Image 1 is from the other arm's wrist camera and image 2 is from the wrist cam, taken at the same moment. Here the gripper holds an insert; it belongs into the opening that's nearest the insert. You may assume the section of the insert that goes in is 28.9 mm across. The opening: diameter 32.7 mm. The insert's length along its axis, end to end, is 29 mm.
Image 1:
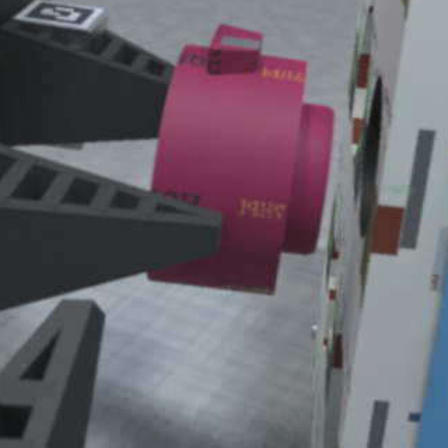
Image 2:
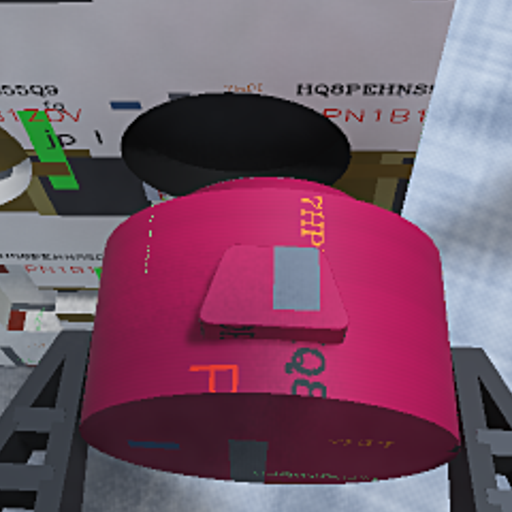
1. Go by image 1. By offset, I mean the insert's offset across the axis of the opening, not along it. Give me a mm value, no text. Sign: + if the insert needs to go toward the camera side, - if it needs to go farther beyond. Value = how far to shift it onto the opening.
-3.0
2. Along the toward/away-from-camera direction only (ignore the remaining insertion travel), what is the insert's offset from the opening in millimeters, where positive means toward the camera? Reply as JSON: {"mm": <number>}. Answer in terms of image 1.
{"mm": 3.0}
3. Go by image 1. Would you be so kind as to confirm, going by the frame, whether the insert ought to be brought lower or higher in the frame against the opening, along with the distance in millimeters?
Higher, 5.8 mm
